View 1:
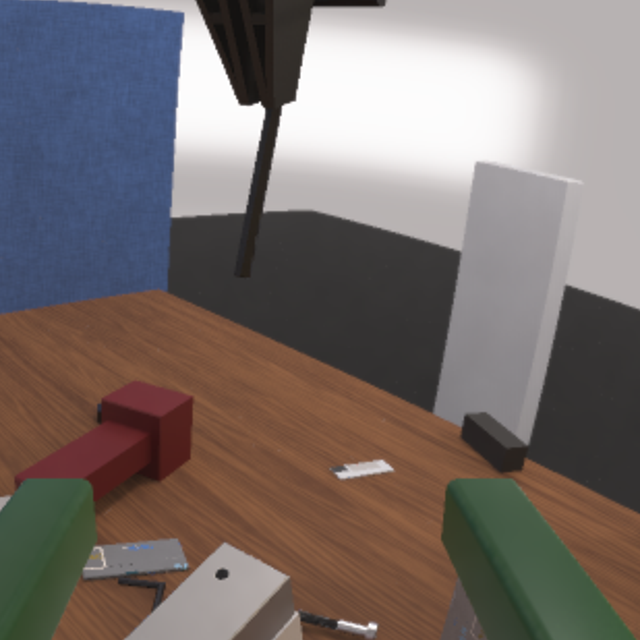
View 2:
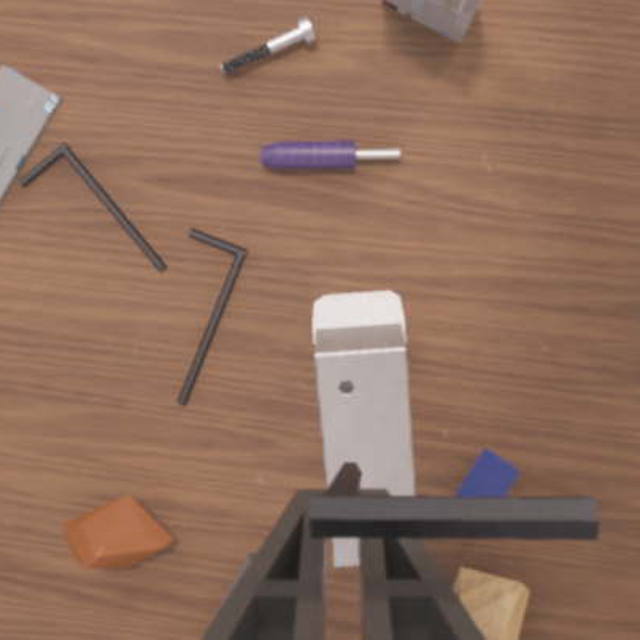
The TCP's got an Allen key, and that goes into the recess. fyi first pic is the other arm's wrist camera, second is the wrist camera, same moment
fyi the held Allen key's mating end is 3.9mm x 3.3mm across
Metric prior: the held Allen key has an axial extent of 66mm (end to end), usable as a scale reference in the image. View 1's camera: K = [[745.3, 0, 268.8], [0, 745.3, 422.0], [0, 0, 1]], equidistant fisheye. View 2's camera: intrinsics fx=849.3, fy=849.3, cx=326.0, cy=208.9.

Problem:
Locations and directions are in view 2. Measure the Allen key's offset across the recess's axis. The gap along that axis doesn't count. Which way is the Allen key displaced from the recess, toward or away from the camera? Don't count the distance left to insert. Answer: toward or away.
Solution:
toward

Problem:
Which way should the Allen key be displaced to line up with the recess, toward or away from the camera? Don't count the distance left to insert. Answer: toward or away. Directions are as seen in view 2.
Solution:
away
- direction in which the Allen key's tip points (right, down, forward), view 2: [0.05, 0.24, 0.97]
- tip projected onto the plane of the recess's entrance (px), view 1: (277, 523)
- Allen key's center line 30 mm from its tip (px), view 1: (267, 145)
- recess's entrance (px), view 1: (221, 573)
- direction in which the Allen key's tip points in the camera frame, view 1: [-0.19, 0.94, 0.29]
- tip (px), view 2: (350, 472)

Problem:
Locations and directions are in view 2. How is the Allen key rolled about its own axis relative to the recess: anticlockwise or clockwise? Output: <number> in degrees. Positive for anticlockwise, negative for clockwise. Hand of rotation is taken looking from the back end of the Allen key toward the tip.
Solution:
-4
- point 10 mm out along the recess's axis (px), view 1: (216, 550)

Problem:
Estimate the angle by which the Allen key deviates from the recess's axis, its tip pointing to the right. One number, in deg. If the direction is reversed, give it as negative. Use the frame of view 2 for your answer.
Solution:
1
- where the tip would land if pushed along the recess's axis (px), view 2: (345, 302)
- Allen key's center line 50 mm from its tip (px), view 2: (339, 501)
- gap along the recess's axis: 80 mm

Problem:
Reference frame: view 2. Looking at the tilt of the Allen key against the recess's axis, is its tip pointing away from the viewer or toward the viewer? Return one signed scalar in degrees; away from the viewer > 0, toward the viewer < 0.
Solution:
28

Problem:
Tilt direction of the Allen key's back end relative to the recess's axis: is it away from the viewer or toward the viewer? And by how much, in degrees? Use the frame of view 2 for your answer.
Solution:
toward, 28°
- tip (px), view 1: (241, 276)
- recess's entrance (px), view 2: (346, 387)

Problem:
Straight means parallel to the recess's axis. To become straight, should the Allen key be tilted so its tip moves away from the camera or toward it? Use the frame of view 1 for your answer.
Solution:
It should be tilted so its tip moves away from the camera.

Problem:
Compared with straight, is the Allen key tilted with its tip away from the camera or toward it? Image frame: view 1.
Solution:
It's tilted with its tip toward the camera.
